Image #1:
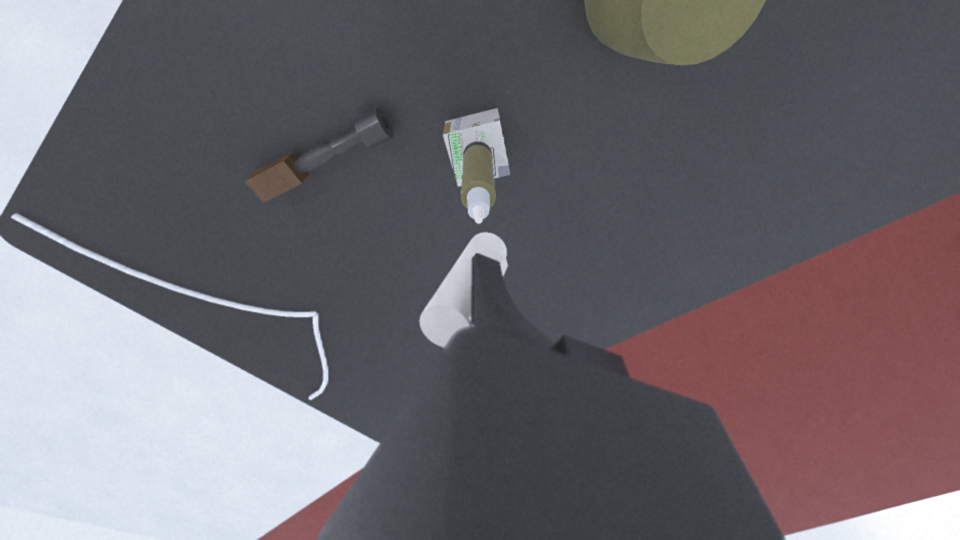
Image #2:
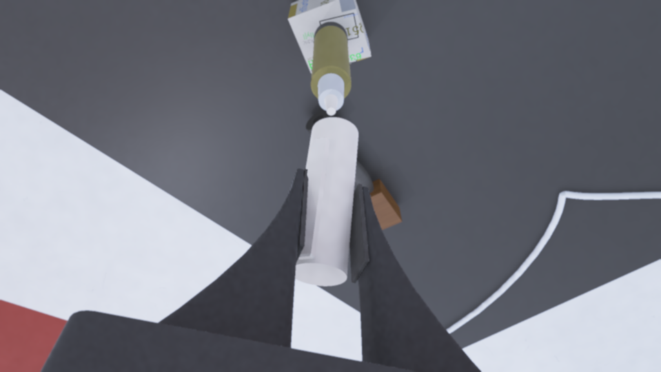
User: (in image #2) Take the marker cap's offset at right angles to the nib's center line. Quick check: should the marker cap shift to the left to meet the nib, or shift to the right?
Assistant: It should shift to the left.
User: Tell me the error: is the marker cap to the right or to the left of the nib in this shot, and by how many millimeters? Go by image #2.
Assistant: To the right, 1 millimeter
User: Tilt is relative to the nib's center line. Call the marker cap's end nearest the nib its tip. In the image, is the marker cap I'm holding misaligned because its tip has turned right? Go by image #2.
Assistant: Yes
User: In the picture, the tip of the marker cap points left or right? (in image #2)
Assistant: right
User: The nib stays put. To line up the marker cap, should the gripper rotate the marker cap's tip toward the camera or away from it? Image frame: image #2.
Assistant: Rotate the tip 17° away from the camera.
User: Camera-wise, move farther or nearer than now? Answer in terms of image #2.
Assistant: Farther
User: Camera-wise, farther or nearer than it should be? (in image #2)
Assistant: Nearer
